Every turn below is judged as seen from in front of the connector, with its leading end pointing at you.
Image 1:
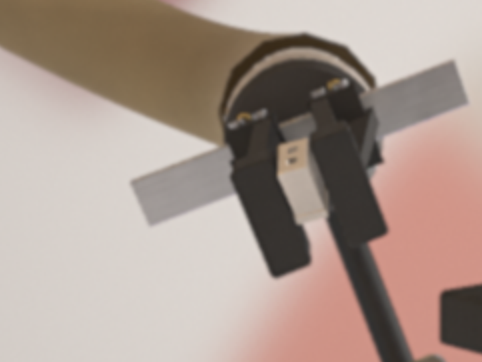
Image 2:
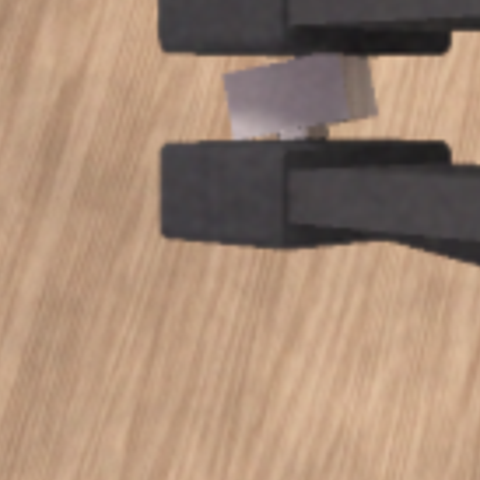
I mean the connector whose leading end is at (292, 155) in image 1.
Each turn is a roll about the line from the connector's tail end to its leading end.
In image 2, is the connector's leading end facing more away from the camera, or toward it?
away

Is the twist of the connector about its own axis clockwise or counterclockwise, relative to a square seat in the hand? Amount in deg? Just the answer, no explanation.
clockwise, 11°

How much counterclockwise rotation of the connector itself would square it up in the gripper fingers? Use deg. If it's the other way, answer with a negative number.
11
